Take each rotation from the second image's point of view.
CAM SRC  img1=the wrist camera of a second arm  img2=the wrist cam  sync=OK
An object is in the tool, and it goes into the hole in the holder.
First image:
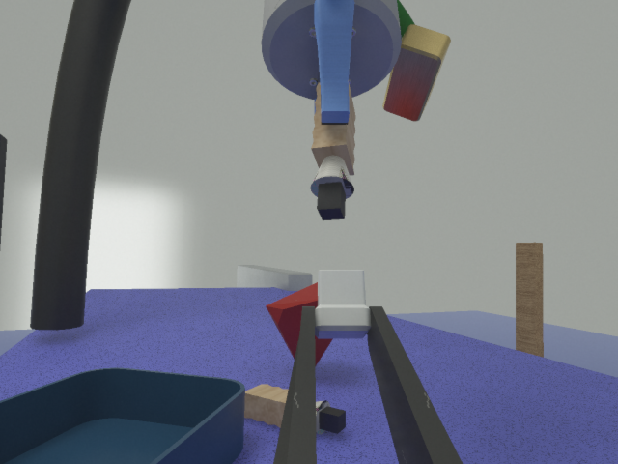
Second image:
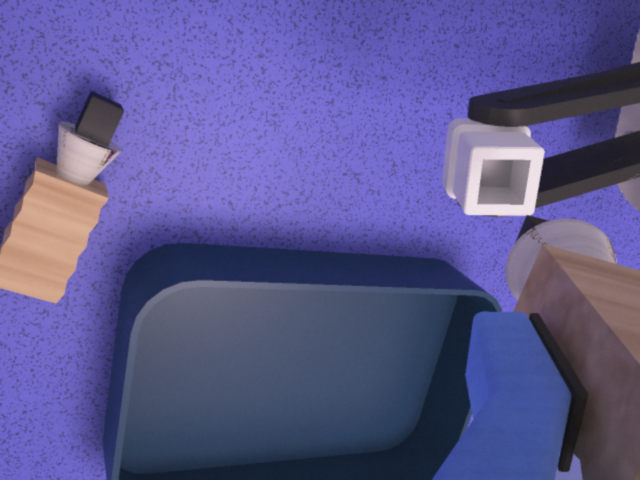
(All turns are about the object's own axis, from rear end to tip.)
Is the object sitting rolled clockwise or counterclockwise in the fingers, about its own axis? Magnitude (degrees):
Clockwise, 14 degrees
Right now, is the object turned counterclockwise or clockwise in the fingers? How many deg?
Clockwise, 14 degrees
